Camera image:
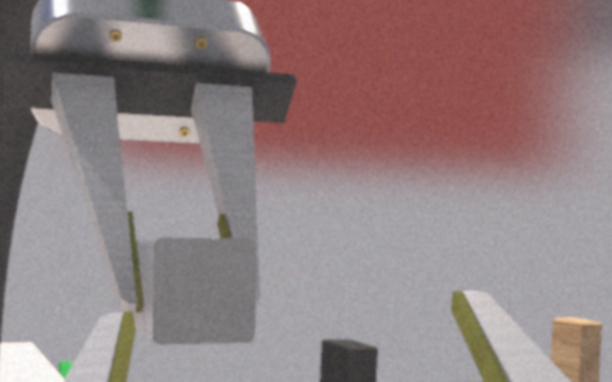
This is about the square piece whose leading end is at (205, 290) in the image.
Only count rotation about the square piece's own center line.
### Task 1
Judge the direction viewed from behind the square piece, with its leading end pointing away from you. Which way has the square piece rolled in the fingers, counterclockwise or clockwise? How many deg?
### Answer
0 deg
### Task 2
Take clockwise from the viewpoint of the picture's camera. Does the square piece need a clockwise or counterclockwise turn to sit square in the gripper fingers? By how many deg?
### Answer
0 deg
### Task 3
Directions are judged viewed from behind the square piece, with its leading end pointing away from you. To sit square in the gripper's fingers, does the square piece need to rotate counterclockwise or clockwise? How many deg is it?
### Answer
0 deg
